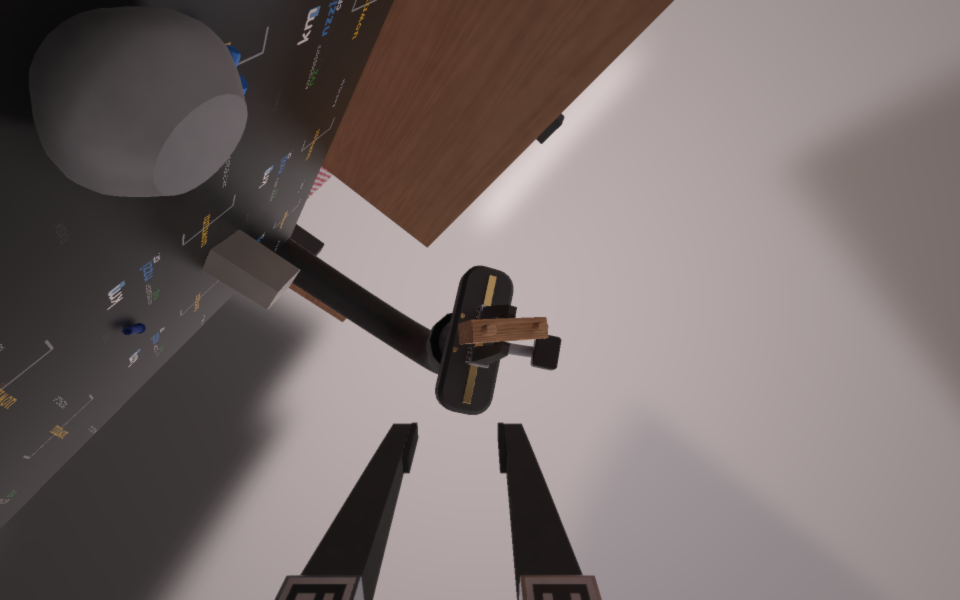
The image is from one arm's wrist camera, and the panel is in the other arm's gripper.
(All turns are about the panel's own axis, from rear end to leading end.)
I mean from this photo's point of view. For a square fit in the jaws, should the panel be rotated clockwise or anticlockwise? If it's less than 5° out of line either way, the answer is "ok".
clockwise
